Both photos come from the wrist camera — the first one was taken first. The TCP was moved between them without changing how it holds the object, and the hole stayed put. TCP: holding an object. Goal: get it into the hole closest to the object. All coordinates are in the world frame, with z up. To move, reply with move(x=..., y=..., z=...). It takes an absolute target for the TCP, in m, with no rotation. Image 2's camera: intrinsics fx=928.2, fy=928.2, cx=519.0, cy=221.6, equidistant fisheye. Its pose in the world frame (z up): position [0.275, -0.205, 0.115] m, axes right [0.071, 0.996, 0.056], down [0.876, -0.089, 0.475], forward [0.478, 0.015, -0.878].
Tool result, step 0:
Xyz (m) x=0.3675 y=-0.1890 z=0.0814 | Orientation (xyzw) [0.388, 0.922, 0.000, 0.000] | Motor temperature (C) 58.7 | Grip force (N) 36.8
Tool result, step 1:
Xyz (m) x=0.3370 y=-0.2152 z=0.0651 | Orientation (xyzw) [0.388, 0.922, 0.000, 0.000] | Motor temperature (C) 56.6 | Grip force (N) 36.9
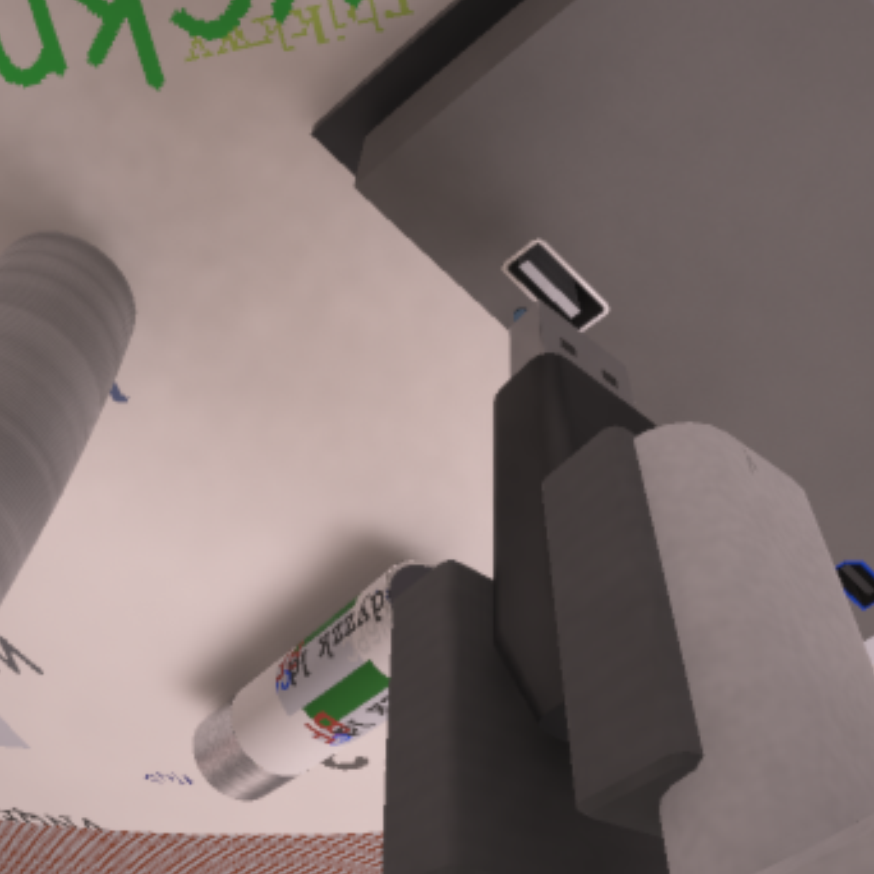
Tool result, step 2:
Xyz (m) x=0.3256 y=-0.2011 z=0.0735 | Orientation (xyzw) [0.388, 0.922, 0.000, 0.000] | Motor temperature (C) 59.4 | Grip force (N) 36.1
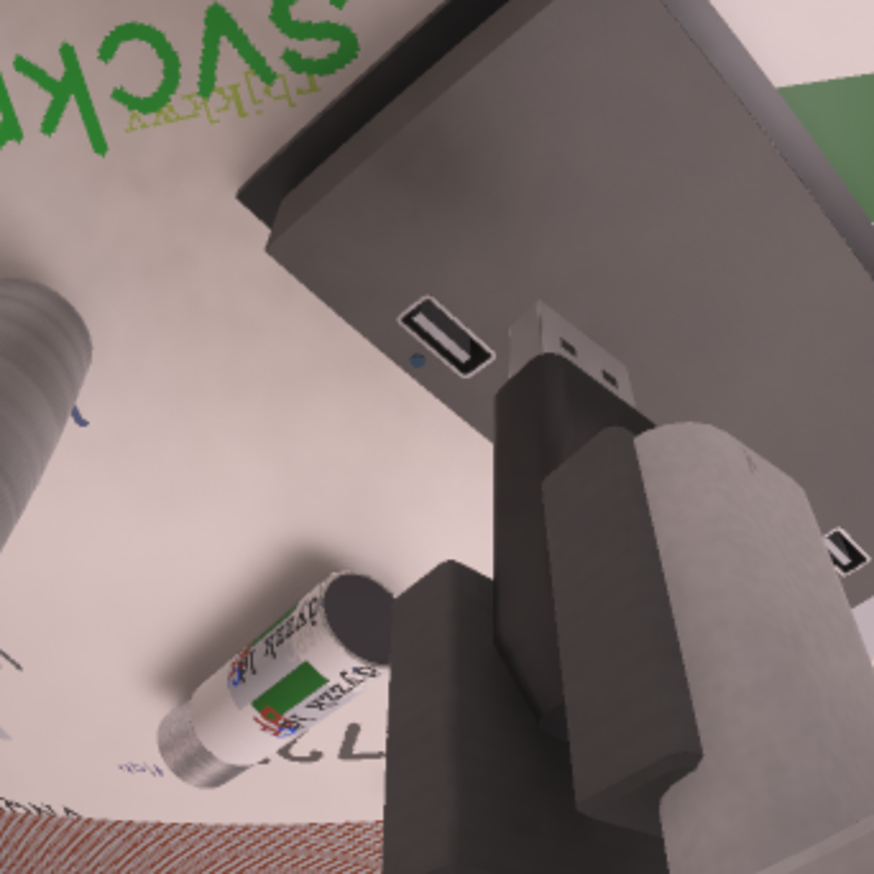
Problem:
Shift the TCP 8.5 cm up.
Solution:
move(x=0.3256, y=-0.2011, z=0.1585)
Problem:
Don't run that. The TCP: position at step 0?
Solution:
x=0.3675 y=-0.1890 z=0.0814
